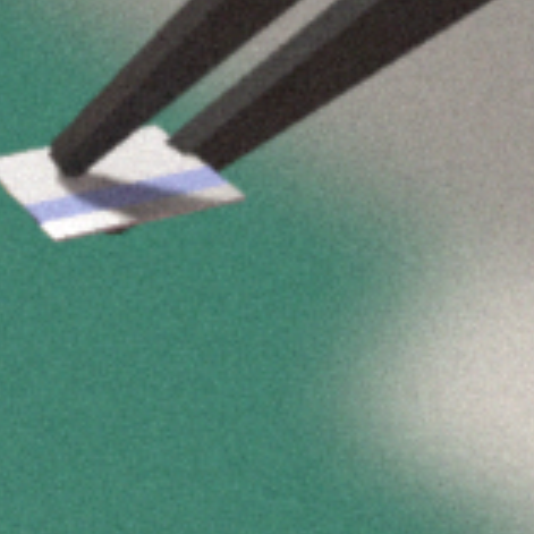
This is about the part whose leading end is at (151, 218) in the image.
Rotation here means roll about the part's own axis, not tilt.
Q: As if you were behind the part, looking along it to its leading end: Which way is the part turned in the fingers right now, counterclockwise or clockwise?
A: counterclockwise
